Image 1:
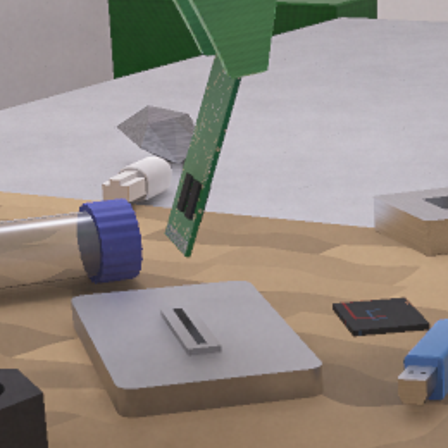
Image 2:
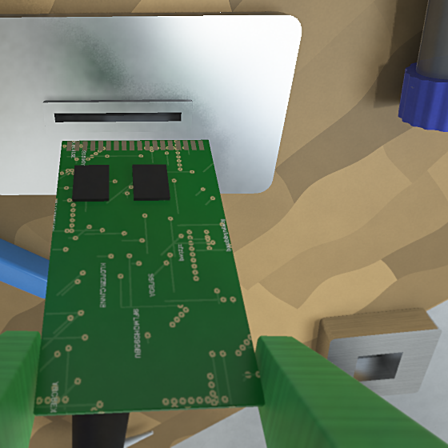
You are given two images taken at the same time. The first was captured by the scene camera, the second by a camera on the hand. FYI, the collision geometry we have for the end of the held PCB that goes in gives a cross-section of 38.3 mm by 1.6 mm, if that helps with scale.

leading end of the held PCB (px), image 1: [176, 245]
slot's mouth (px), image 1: [189, 325]
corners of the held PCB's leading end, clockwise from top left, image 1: [164, 234], [169, 235], [190, 258], [184, 256]
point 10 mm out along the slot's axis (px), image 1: [187, 292]
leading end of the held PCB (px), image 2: [135, 142]
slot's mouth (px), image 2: [117, 117]
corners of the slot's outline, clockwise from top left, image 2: [54, 113], [181, 112], [181, 121], [55, 122]
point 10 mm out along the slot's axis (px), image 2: [116, 128]
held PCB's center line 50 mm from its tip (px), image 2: [146, 324]
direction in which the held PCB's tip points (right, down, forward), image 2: [-0.05, -0.80, 0.60]
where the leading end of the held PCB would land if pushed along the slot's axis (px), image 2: [136, 113]
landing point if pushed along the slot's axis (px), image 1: [181, 320]

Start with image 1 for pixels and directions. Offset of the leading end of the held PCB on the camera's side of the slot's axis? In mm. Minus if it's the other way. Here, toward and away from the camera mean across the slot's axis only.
-5.6

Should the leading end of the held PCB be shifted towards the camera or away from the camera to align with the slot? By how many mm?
towards, 5.6 mm

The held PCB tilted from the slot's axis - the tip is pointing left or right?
left

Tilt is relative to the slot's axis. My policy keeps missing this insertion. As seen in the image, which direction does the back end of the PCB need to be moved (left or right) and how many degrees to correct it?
Left, 19 degrees

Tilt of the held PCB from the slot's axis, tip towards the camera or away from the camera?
towards

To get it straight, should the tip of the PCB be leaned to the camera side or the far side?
Lean it 6° to the far side.

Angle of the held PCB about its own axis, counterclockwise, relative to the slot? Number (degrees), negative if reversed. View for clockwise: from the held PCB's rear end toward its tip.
-2

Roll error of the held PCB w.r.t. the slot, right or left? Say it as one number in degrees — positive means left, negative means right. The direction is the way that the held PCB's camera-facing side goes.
2
